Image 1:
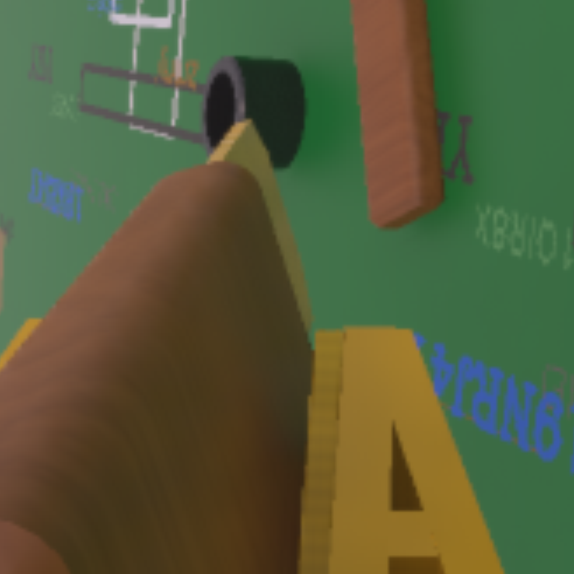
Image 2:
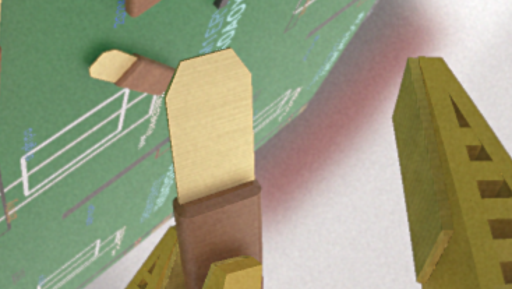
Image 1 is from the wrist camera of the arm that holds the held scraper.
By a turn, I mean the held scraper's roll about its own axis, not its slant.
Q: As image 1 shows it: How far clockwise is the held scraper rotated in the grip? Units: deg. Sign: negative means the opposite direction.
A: -18
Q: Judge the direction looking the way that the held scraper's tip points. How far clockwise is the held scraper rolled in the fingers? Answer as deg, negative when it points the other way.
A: -18
